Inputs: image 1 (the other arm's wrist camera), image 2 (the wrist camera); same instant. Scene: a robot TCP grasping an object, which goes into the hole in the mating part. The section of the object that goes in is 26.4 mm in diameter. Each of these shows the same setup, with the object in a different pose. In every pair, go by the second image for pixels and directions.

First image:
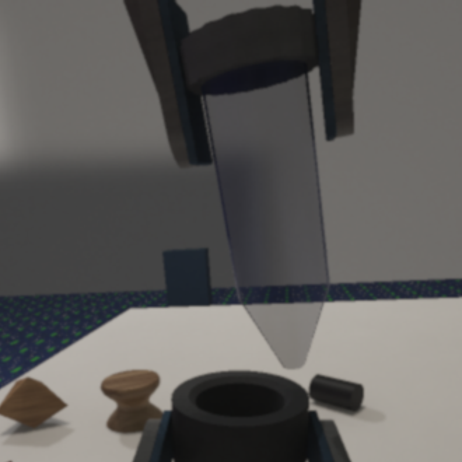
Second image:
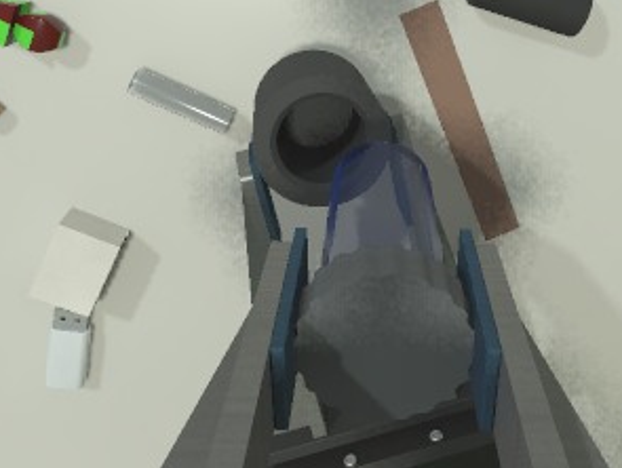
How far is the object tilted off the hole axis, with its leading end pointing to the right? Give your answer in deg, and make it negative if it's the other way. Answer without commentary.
10
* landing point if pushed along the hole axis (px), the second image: (375, 139)
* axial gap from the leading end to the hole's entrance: 10.7 mm

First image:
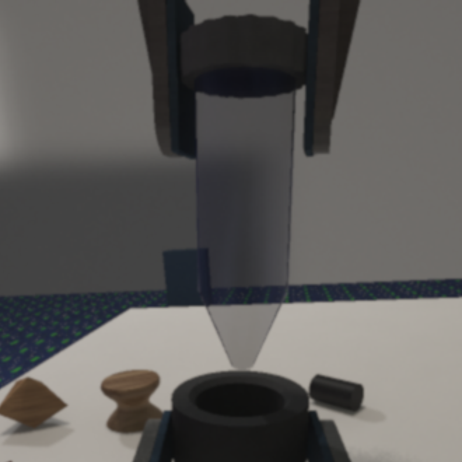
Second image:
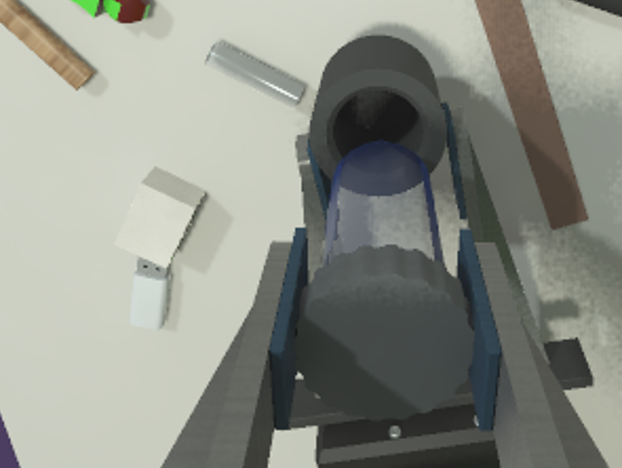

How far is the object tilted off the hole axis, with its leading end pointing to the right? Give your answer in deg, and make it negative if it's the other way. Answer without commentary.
0
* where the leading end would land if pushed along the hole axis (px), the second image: (380, 137)
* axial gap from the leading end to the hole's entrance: 9.8 mm
